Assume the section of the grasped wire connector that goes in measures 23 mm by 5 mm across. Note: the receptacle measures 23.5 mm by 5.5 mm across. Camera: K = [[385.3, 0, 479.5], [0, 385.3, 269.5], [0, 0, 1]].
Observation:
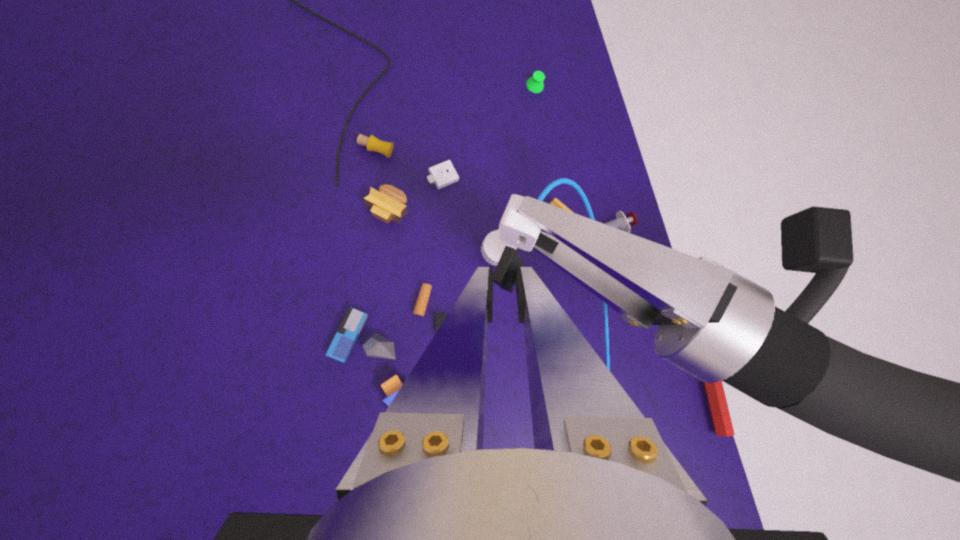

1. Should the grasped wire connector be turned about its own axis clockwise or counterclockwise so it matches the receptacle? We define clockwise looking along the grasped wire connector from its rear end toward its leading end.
Clockwise
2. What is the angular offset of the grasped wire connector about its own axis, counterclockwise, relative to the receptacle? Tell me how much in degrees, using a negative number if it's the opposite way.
+15
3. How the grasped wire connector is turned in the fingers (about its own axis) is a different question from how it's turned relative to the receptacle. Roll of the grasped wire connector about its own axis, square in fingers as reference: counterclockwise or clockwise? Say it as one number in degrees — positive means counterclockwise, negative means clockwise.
+14
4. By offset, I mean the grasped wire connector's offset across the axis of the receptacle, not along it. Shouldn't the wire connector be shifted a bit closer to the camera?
No
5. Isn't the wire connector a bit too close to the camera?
Yes
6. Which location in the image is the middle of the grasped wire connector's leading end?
(515, 254)
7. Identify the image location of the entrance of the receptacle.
(521, 240)
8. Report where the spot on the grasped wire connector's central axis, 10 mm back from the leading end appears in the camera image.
(506, 273)
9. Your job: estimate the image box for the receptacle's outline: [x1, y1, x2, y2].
[517, 234, 526, 245]
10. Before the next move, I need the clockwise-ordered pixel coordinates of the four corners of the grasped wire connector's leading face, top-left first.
(505, 245), (515, 248), (524, 262), (515, 258)
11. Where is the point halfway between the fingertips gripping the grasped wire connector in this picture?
(504, 275)
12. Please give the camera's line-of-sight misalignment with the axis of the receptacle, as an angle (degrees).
77
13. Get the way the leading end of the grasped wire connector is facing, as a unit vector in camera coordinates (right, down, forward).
[0.40, -0.91, 0.11]
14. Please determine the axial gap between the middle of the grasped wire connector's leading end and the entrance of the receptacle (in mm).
27
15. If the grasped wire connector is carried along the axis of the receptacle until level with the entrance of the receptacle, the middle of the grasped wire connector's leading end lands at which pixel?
(536, 203)
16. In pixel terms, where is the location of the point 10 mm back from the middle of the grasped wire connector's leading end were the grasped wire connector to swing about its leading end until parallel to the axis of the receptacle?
(507, 273)
